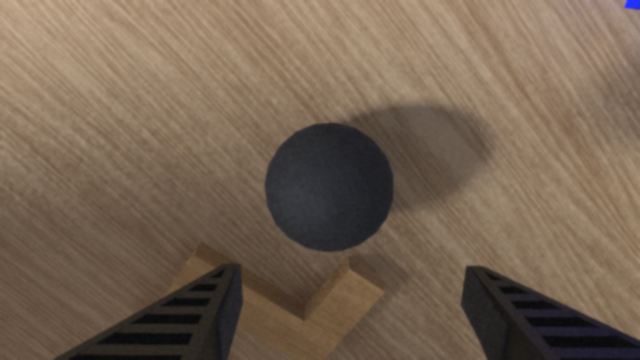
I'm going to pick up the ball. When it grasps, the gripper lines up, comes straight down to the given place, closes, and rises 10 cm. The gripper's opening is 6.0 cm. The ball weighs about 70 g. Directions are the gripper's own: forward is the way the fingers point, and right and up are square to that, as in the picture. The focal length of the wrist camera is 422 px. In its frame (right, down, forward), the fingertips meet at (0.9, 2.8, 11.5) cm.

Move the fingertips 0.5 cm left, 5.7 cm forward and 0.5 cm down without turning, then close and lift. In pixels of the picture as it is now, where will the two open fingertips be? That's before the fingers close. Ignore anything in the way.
(255, 215) and (404, 217)

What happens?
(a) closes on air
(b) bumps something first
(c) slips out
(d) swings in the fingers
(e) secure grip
a
